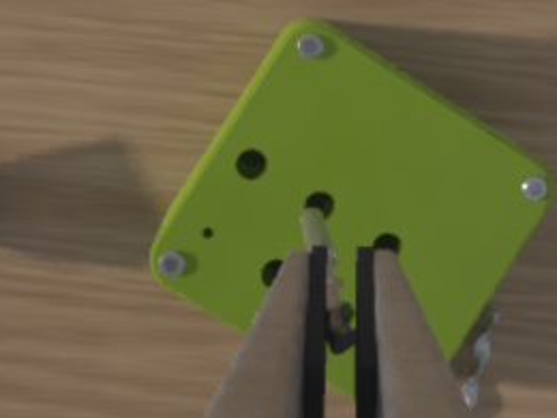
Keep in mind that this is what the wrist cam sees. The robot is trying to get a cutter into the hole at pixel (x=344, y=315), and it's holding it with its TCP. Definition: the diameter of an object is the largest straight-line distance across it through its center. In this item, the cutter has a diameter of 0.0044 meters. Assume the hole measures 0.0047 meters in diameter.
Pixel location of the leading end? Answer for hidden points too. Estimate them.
(311, 218)
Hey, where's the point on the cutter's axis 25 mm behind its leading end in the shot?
(321, 255)
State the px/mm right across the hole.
4.7
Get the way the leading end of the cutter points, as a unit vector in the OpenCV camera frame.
[-0.12, -0.05, 0.99]
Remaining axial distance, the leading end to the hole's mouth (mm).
27.9 mm
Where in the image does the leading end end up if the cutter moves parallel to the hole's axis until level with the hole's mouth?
(307, 187)
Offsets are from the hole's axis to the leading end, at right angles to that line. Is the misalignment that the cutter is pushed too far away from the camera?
No
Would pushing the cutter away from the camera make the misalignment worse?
No
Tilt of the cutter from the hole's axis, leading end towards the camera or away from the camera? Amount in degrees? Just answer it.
0 degrees
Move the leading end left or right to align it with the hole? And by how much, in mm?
3.0 mm right
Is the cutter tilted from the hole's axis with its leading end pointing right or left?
left
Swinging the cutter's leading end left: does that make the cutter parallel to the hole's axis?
no
